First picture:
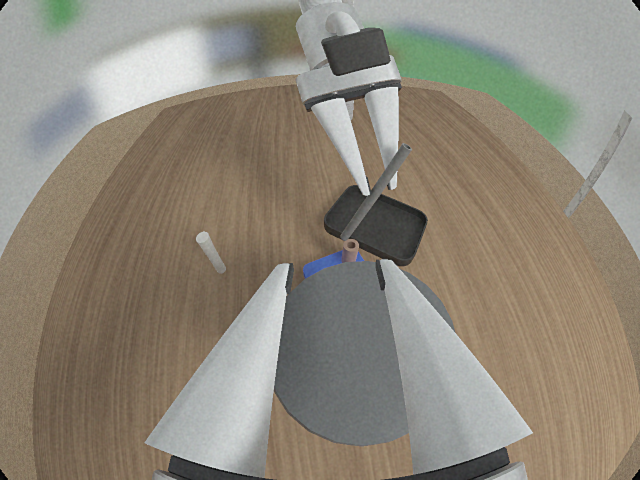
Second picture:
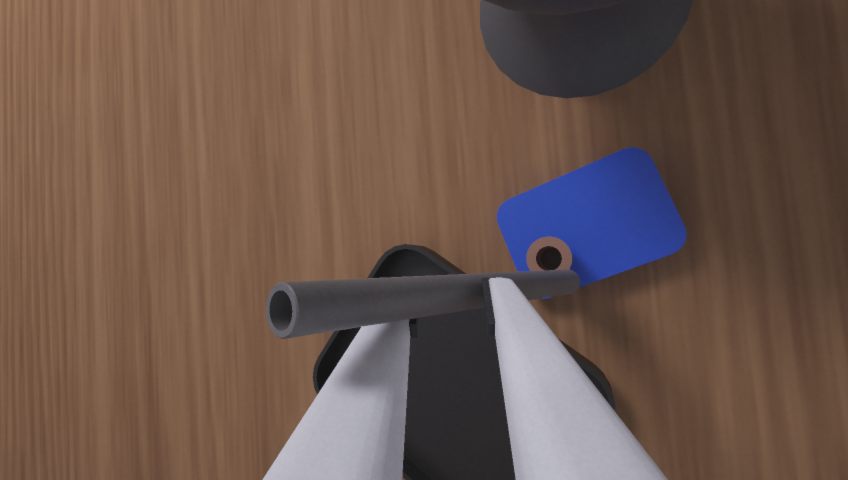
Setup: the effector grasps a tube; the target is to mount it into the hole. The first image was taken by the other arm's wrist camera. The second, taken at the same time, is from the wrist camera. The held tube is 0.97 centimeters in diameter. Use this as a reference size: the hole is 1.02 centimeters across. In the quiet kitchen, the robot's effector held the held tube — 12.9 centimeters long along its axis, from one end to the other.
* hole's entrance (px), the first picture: x=351, y=245
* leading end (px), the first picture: x=344, y=237
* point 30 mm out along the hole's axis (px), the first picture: x=354, y=228
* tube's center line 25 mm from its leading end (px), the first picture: x=353, y=223
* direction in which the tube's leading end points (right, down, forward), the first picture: [-0.35, 0.58, 0.73]
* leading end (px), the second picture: x=567, y=281
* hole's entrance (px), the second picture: x=548, y=258
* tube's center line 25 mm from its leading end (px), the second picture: x=541, y=284
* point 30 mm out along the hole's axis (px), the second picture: x=544, y=258
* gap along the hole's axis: 2.9 mm
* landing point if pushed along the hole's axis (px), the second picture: x=568, y=281
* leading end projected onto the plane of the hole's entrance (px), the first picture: x=343, y=238
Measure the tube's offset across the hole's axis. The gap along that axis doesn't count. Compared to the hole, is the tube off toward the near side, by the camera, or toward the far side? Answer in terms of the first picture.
Toward the far side, 7.2 mm.
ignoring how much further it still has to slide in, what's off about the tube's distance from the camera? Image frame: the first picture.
it's too far
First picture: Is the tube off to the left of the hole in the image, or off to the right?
It's off to the left.
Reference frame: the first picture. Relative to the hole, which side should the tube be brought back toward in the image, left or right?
Right
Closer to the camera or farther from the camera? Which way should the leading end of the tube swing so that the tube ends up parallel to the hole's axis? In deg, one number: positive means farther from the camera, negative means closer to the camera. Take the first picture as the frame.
5.1
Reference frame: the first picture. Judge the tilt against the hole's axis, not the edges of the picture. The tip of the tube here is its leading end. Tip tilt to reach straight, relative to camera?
5.1° away from the camera.
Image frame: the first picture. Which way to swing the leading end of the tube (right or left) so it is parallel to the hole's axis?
right
